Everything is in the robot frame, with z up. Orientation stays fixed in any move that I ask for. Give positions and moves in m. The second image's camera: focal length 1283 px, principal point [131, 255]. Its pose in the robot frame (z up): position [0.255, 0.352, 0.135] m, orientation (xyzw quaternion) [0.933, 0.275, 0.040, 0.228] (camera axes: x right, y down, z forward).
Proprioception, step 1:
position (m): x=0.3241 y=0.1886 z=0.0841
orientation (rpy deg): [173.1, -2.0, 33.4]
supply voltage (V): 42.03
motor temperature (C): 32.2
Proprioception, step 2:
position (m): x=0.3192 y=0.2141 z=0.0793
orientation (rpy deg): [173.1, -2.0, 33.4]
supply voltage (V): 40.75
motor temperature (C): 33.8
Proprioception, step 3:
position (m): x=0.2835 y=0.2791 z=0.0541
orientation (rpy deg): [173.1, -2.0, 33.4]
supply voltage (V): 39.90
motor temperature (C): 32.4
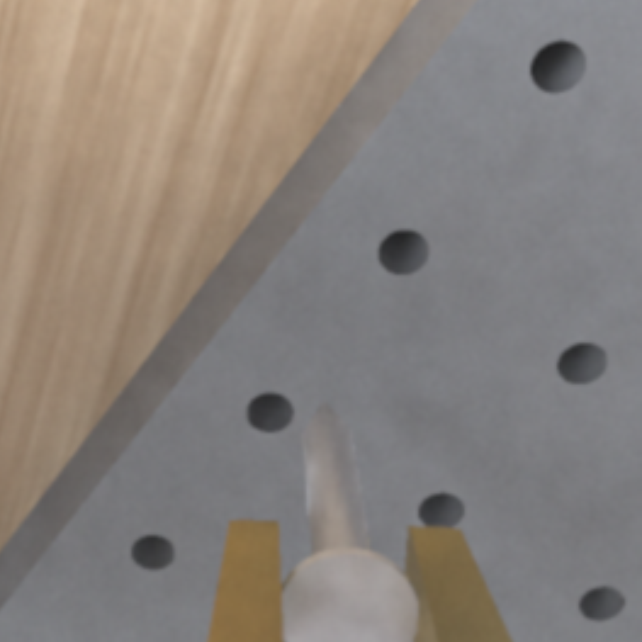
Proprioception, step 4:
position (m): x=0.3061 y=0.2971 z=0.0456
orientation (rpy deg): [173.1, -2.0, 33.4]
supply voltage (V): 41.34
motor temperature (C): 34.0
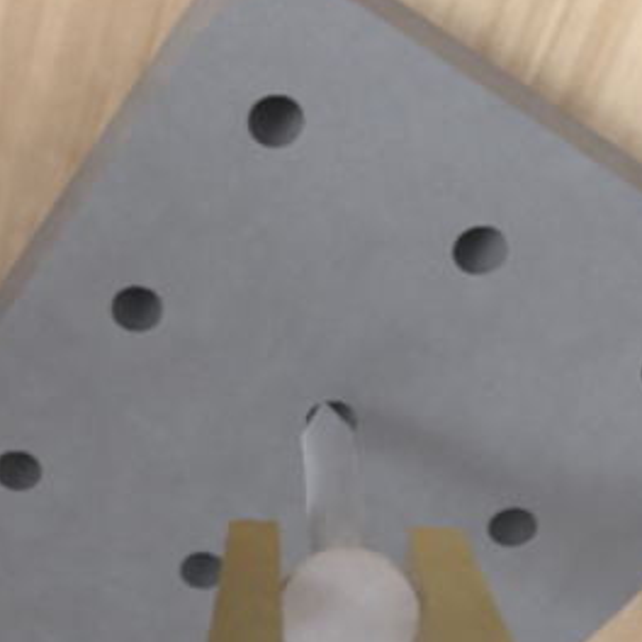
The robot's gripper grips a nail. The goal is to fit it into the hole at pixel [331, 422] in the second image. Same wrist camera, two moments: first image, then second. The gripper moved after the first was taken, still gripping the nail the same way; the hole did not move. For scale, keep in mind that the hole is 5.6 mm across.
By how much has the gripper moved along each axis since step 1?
x=-0.0180 y=0.1085 z=-0.0385

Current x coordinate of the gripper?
0.3061 m

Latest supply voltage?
41.34 V
